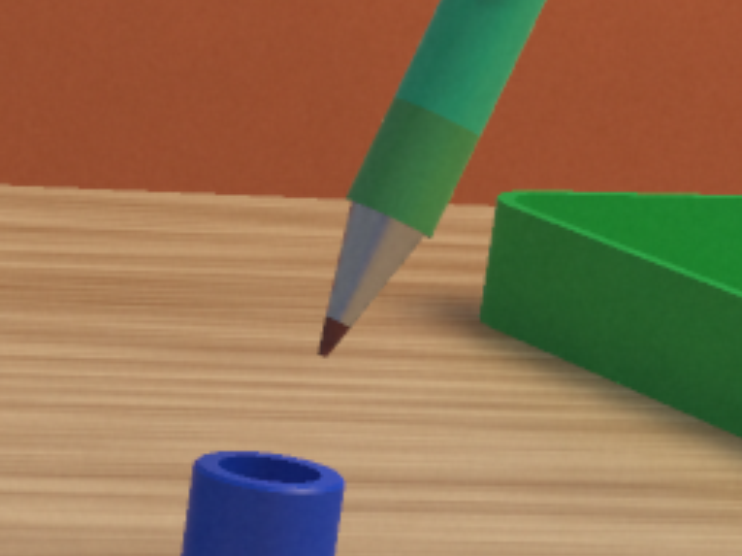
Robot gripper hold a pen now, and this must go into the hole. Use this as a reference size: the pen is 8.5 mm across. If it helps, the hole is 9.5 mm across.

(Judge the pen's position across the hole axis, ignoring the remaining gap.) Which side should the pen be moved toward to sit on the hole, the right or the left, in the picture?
left
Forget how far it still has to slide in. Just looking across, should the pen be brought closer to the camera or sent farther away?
farther away
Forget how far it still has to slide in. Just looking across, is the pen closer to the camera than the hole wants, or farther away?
closer
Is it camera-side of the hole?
Yes.
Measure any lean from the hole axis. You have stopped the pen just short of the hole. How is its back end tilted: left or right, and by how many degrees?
Right, 18°
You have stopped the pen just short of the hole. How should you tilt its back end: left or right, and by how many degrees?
Left, 18°
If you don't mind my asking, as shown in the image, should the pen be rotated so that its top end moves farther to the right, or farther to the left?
Its top end should move 18° farther to the left.
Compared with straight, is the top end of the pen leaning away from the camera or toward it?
Away
